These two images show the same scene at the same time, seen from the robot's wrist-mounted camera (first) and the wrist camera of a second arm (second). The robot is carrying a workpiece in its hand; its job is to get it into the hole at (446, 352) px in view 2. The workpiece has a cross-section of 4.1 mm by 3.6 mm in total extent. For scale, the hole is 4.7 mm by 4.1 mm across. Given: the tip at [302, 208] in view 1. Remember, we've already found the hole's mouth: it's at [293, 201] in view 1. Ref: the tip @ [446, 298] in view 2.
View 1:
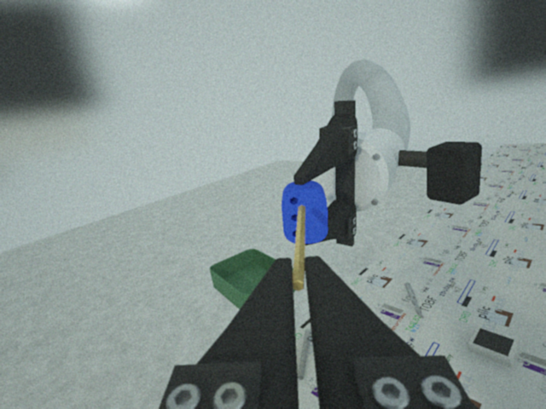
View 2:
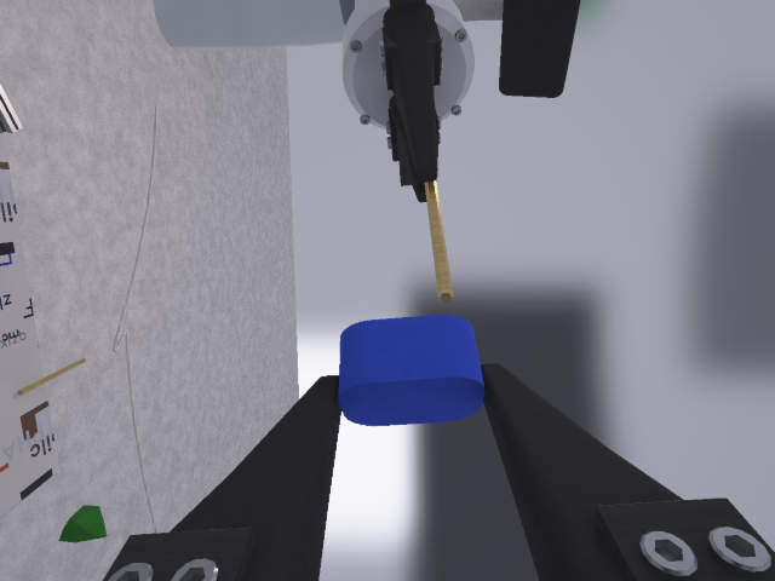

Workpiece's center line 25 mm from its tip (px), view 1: [300, 229]
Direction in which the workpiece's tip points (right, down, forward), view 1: [0.11, -0.35, 0.93]
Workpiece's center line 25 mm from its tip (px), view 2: [437, 236]
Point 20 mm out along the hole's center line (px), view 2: [438, 292]
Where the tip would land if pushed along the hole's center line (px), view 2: [453, 343]
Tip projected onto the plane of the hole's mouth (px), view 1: [301, 198]
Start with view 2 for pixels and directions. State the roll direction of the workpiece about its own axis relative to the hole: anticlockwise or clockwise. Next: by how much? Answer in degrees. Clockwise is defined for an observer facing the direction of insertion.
Hard to tell from this view: somewhere between 24.0 deg clockwise and 7.0 deg anticlockwise. I'd look again from closer, or from another side.
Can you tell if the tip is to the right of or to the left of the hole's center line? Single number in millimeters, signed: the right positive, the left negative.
+2
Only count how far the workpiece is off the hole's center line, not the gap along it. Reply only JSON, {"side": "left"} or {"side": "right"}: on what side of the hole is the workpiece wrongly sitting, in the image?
{"side": "right"}
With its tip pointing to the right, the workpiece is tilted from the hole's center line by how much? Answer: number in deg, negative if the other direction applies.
-0.9
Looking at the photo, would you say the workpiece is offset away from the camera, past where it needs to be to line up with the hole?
No
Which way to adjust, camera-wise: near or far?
Far.
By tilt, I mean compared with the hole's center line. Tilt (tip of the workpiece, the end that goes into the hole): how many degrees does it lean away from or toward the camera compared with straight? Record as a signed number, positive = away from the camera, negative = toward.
-2.4°
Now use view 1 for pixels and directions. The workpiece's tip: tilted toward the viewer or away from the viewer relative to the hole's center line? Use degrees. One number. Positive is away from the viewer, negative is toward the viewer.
+1.1
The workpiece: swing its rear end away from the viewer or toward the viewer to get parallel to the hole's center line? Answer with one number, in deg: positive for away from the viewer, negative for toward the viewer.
+1.1
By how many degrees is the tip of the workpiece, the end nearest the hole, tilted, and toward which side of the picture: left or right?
2.3° to the right
